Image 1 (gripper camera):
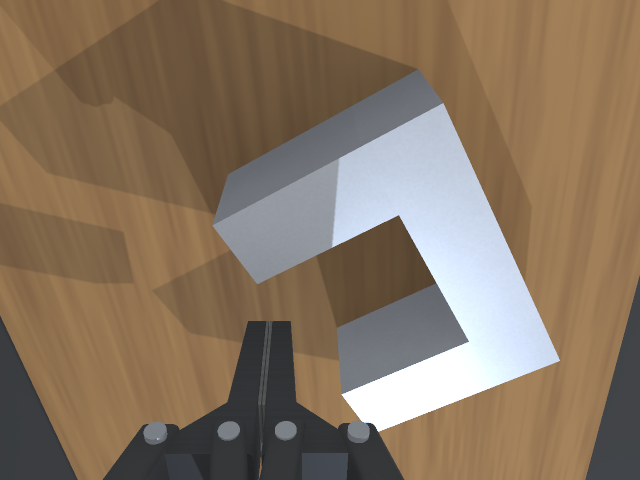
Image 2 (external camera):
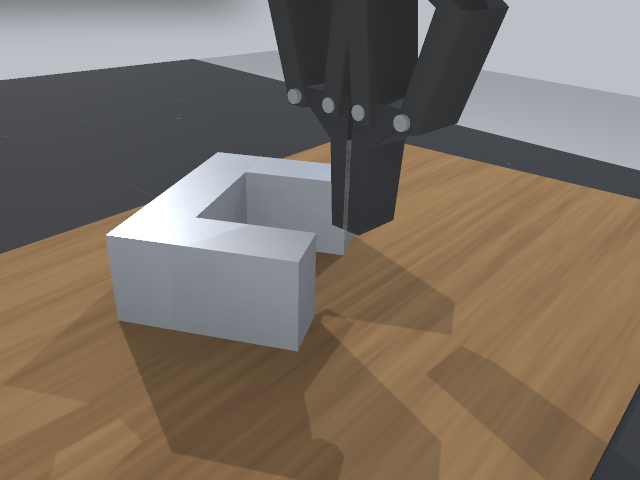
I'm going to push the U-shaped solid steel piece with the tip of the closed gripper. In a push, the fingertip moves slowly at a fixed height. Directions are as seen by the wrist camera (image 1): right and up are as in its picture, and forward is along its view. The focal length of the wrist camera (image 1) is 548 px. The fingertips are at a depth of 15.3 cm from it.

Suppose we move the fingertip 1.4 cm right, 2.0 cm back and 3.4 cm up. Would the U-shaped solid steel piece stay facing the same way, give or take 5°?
No

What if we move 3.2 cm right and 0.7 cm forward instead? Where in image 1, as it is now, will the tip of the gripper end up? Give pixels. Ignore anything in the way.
(383, 341)
